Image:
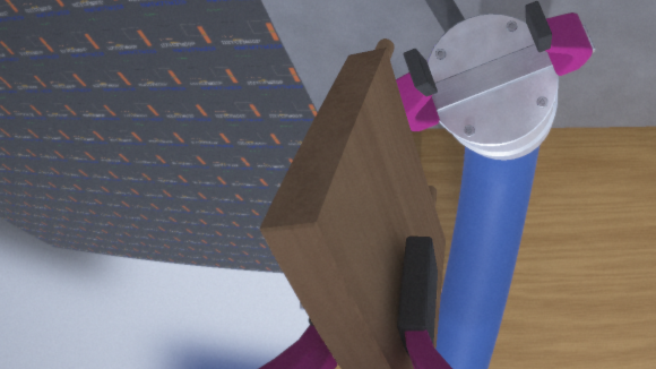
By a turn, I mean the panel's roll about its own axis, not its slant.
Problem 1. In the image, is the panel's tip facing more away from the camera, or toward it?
Away
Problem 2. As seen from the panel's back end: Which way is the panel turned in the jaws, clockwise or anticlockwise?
Anticlockwise
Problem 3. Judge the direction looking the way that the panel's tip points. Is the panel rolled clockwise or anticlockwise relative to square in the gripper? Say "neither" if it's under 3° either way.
Anticlockwise
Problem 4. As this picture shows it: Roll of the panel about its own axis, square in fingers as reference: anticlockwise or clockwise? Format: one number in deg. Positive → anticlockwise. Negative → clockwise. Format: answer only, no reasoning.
10
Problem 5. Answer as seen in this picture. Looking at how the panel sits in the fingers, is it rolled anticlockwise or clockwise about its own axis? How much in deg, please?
10° anticlockwise
